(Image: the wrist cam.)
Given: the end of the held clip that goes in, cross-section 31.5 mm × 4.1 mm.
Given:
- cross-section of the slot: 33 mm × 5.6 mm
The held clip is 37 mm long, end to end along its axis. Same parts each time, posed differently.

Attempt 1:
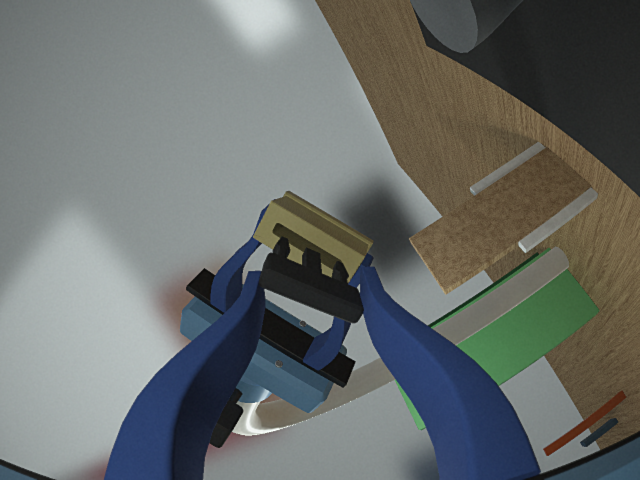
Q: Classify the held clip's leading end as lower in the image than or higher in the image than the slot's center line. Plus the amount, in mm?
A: lower, 1.7 mm

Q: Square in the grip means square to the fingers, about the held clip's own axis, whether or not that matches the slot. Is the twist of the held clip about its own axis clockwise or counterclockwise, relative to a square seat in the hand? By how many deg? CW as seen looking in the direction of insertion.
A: clockwise, 27°

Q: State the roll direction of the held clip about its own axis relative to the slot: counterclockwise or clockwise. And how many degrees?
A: counterclockwise, 2°
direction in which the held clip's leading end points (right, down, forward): [-0.05, -0.37, 0.93]

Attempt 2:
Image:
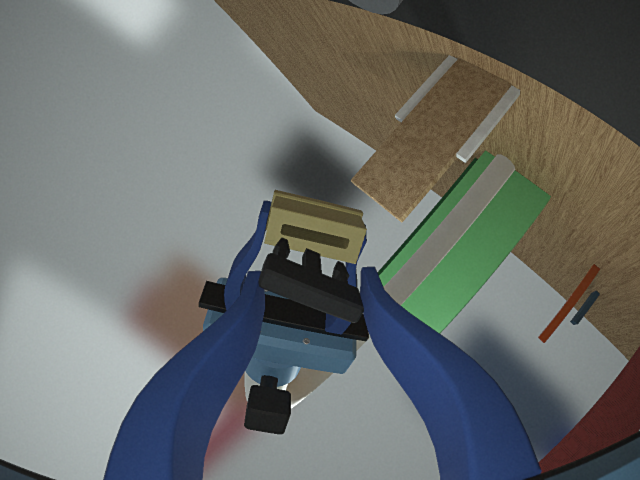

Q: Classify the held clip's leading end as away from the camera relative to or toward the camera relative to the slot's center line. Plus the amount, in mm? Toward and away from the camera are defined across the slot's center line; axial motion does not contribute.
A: toward, 0.9 mm

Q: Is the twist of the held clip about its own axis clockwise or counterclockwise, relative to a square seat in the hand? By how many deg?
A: clockwise, 26°

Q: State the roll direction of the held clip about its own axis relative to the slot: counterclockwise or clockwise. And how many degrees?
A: clockwise, 11°
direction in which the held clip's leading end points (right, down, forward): [-0.04, -0.36, 0.93]

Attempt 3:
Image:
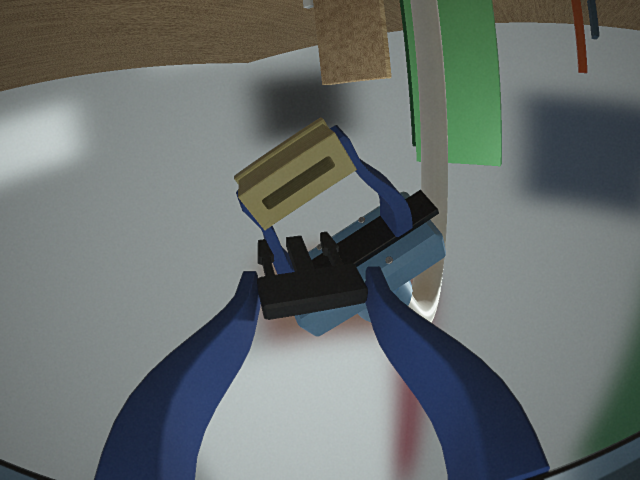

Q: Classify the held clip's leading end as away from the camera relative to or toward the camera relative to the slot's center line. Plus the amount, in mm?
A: away, 17.9 mm

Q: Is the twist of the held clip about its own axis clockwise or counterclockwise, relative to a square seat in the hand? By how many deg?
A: clockwise, 4°

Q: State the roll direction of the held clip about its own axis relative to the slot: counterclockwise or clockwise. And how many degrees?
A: clockwise, 32°
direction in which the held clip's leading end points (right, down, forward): [-0.28, -0.59, 0.75]

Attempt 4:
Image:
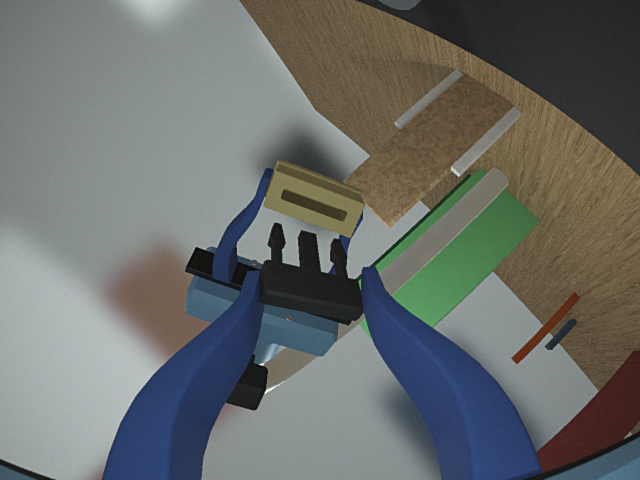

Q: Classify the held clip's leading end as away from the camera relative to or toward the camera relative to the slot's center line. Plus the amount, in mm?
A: away, 3.2 mm

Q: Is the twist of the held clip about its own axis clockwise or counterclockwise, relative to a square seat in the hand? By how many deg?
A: clockwise, 24°

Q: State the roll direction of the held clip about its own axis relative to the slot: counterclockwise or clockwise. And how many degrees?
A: 0°
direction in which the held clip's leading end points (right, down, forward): [-0.10, -0.67, 0.74]

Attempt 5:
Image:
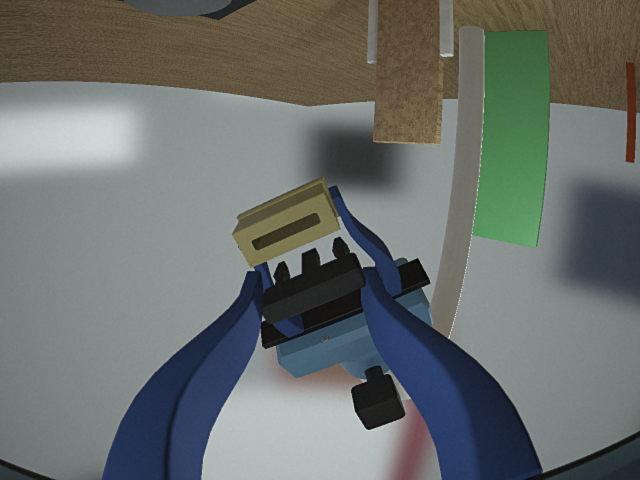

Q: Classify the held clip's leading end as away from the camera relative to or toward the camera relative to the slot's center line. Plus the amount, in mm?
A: away, 3.2 mm

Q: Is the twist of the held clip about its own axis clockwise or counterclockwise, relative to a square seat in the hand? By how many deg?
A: counterclockwise, 23°

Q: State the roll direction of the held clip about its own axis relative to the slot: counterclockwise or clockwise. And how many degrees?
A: 0°
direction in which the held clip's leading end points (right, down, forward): [-0.05, -0.36, 0.93]
